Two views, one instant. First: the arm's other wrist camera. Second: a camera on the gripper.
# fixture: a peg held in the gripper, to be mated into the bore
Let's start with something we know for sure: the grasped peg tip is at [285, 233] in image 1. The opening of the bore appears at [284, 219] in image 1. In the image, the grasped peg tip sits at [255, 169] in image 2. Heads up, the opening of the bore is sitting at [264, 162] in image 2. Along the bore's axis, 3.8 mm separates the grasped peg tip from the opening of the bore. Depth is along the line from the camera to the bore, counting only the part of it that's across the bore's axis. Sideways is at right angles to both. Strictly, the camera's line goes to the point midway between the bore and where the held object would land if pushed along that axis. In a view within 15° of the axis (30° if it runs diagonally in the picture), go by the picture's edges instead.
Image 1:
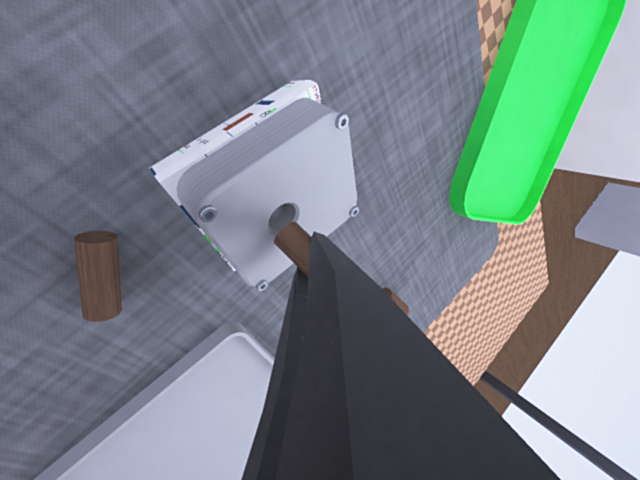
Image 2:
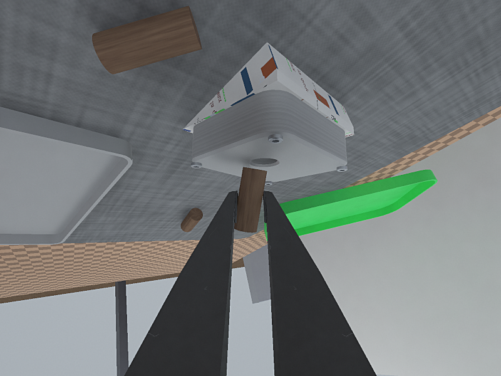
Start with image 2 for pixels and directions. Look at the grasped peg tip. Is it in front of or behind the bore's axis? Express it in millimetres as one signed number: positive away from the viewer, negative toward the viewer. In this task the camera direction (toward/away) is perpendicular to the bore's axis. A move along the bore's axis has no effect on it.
+0.2
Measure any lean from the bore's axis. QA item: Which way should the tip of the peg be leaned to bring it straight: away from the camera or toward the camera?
The tip should be leaned 14° away from the camera.
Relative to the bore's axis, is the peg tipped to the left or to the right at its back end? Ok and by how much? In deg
Left, 10 degrees
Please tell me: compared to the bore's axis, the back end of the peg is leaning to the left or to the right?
Left
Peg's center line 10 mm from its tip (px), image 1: [299, 246]
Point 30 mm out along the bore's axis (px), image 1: [324, 255]
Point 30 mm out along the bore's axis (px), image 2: [264, 212]
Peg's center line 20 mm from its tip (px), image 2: [249, 201]
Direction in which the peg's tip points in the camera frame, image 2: [0.17, -0.98, -0.05]
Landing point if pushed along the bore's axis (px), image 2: [255, 163]
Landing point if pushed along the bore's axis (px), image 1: [281, 228]
